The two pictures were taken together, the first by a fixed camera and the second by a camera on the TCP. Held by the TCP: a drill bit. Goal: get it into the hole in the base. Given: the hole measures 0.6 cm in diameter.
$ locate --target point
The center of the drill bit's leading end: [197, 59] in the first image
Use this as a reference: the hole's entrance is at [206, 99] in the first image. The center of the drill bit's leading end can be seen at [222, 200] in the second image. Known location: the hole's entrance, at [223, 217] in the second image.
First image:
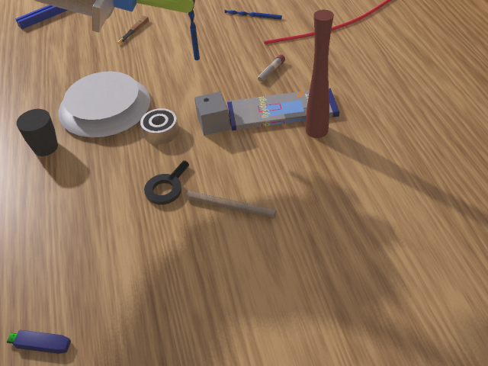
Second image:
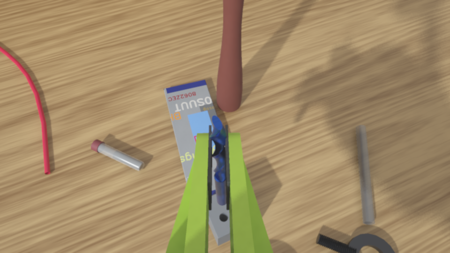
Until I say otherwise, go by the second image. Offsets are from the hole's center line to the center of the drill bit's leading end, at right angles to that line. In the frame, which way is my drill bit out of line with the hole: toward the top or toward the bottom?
bottom

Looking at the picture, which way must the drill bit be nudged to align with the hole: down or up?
Up

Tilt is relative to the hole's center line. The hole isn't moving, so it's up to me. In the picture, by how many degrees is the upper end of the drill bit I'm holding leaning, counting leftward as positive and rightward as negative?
1.6°

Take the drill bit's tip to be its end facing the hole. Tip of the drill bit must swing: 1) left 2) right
1

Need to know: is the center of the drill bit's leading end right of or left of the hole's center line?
left
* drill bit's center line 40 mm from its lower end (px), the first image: [192, 21]
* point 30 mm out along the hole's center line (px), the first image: [203, 76]
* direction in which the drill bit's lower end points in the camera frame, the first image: [0.05, 0.68, 0.73]
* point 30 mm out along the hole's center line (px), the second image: [224, 204]
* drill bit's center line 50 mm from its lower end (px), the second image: [219, 159]
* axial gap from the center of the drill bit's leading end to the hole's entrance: 49 mm
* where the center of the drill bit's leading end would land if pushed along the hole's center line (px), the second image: [221, 223]
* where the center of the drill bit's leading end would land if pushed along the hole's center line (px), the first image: [202, 98]
